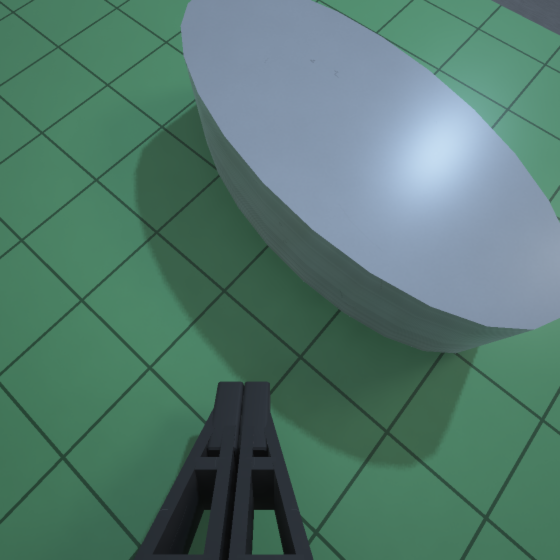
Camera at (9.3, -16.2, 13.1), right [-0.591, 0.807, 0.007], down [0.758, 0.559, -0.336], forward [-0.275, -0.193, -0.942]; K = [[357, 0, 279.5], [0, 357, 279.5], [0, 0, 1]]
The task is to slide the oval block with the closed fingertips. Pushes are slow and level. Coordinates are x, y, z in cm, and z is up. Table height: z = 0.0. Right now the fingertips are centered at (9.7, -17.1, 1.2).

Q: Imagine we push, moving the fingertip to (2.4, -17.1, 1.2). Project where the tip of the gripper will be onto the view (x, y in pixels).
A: (368, 232)

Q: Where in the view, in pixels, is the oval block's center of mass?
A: (340, 165)

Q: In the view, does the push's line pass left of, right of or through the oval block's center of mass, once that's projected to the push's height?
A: Right of it

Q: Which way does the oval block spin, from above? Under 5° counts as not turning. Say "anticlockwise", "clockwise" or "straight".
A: anticlockwise

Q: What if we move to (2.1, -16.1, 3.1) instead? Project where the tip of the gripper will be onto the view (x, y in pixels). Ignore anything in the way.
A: (413, 214)
